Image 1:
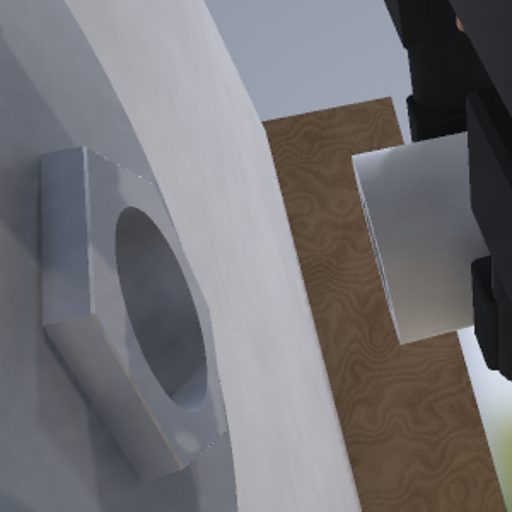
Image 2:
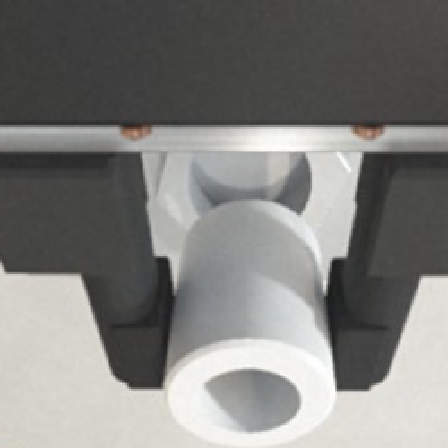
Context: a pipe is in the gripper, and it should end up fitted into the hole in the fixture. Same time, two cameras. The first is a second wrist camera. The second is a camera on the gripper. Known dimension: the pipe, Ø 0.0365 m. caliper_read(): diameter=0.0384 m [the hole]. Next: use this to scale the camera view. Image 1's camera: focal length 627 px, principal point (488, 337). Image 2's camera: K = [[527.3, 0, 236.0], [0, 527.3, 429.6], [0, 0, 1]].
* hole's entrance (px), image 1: (167, 310)
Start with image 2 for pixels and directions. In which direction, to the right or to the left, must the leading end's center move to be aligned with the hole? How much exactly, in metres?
0.0001 m left
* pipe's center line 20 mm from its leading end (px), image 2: (249, 316)
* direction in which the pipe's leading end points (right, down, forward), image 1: [-0.95, 0.25, -0.16]
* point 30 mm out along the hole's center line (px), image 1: (329, 272)
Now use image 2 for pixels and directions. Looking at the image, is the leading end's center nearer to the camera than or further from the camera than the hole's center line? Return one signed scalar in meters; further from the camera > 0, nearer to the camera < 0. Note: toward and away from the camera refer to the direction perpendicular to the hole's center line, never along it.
-0.0020
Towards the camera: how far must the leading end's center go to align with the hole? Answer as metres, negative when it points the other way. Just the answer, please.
-0.0020
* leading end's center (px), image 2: (249, 263)
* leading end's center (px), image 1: (376, 252)
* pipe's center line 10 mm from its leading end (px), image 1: (427, 241)
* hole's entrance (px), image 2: (249, 187)
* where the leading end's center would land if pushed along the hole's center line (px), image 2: (250, 181)
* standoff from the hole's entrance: 0.0395 m
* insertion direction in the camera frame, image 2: [0.02, -0.82, 0.57]
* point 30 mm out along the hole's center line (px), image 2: (249, 247)
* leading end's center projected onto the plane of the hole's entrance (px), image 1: (162, 303)
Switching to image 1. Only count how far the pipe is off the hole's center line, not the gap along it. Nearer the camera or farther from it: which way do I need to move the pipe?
Farther from it.
